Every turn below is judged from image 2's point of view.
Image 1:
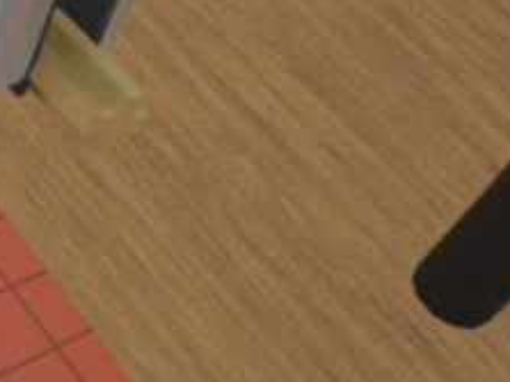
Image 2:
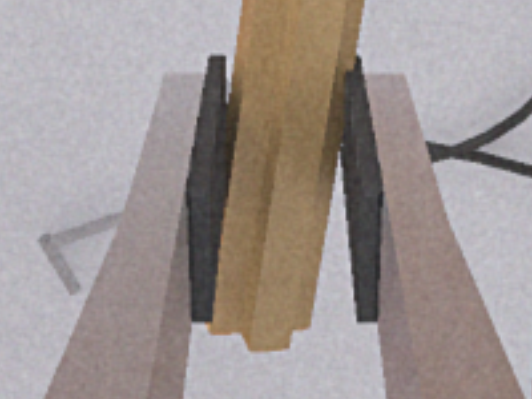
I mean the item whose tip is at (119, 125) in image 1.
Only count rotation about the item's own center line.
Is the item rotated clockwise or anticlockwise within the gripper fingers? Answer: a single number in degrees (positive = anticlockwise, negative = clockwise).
17
